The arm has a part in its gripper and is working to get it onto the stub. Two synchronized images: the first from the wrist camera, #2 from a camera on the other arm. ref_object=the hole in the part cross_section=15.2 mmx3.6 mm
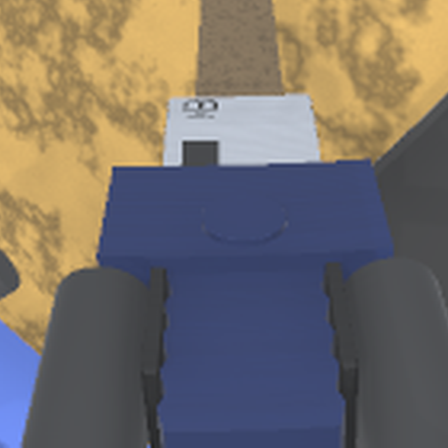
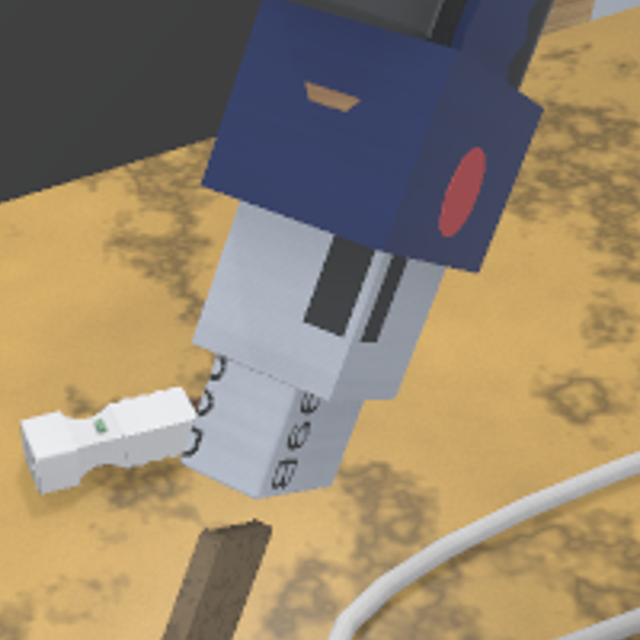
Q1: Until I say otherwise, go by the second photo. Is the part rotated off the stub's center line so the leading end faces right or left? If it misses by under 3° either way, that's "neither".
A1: neither
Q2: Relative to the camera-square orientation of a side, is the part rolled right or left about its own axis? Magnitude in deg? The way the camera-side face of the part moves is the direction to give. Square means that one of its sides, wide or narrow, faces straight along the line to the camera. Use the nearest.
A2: left, 22.2°
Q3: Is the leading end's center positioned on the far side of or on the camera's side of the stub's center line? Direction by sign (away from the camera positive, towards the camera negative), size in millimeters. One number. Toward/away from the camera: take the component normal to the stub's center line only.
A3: 0.0
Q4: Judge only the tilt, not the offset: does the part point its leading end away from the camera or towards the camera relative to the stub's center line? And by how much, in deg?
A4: 0.0°
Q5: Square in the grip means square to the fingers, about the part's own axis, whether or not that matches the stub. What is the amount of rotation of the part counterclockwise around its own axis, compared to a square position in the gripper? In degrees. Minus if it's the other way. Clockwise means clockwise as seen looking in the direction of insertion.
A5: 0.0
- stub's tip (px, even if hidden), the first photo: (239, 104)
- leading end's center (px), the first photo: (240, 124)
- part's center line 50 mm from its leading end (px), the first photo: (247, 326)
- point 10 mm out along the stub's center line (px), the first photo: (240, 134)
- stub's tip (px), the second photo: (239, 527)
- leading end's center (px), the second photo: (258, 475)
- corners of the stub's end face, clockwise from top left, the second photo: (202, 528), (255, 517), (273, 526), (222, 537)
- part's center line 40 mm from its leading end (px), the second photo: (379, 145)
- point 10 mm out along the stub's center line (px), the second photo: (267, 450)
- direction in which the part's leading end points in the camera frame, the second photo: [-0.31, 0.91, 0.28]
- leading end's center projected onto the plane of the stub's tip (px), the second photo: (239, 527)
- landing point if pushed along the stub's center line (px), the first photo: (239, 104)
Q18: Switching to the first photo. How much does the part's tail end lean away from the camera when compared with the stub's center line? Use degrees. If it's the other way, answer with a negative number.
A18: 0.0
